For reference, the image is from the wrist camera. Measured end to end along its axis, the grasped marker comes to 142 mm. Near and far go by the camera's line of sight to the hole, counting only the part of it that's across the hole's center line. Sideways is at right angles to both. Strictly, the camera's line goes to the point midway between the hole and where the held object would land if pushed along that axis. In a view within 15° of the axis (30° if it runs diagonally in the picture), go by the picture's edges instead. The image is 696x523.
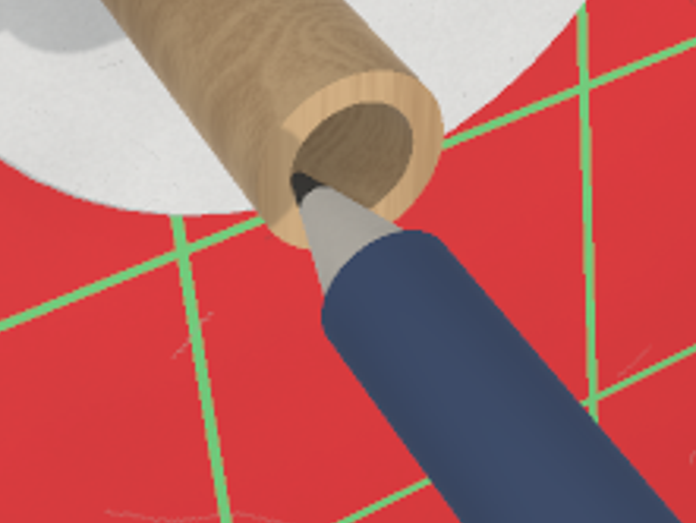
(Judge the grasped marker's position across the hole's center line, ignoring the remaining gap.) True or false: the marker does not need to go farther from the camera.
False

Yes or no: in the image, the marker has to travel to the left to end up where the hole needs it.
No
